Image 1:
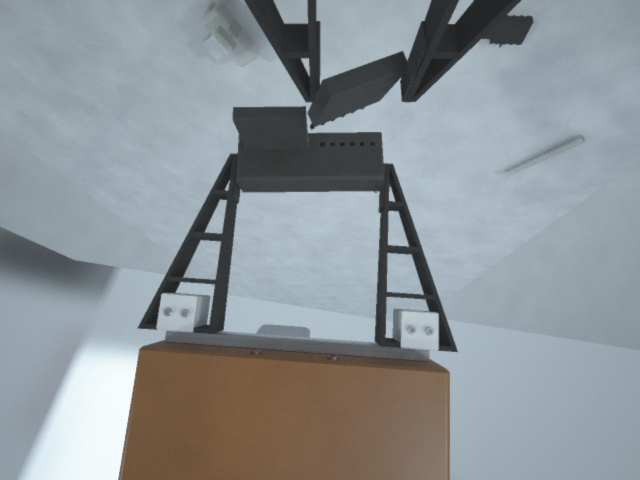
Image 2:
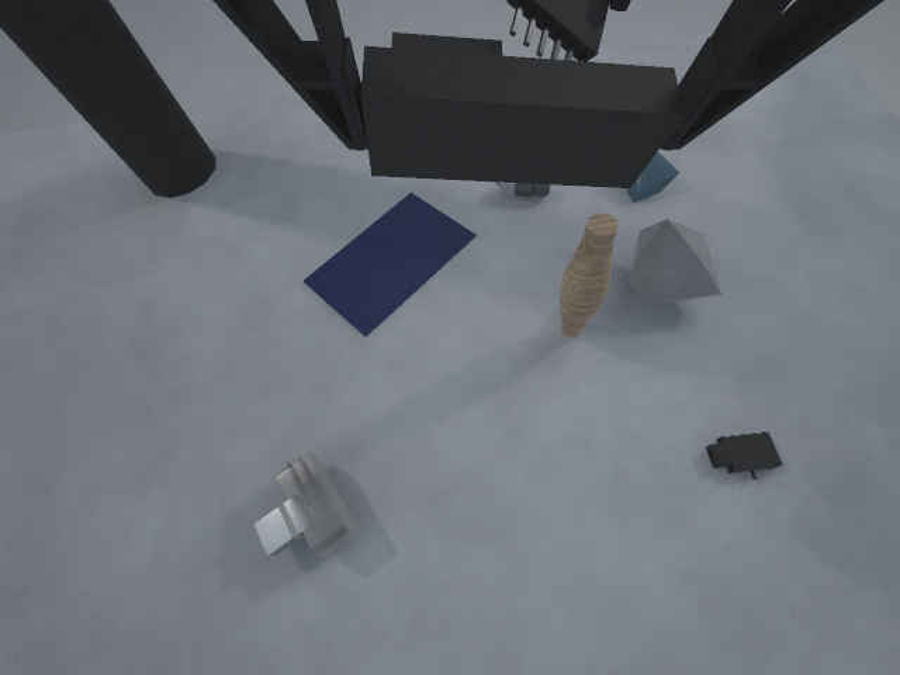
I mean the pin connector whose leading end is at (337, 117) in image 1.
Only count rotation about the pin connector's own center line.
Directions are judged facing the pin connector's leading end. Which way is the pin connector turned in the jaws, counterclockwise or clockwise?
clockwise
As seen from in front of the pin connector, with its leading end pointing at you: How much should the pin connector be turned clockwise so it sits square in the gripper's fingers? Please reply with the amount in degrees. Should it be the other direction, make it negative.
-26
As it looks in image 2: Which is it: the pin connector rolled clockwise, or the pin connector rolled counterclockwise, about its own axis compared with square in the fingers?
clockwise
